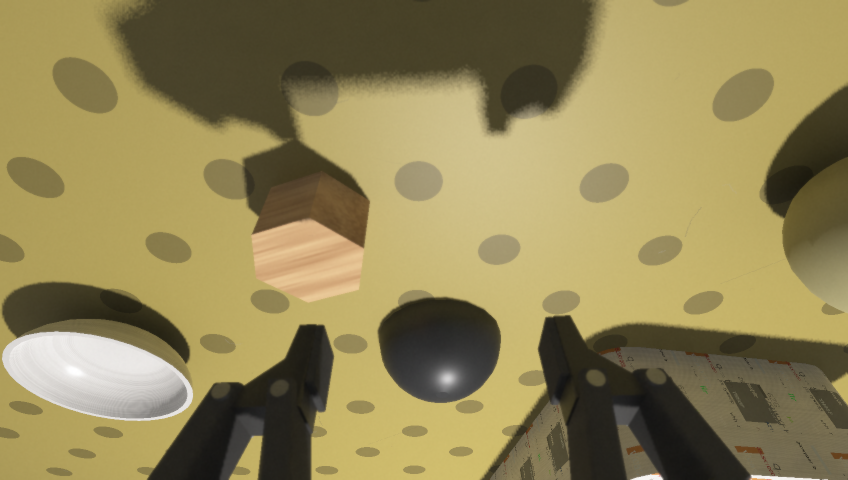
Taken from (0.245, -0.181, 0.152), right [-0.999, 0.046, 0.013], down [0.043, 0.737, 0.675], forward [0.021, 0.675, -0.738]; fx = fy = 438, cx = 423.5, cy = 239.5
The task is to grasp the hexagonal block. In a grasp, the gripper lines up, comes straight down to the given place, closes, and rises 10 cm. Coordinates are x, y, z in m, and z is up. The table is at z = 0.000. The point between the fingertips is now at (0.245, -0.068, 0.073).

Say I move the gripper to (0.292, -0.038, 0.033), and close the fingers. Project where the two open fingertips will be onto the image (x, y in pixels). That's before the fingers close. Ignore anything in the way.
(247, 307) and (400, 301)

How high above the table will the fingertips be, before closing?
0.033 m

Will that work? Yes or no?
No

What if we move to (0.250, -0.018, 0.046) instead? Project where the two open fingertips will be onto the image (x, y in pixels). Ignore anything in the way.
(350, 355) and (501, 350)

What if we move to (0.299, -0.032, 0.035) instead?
(233, 319) and (384, 314)
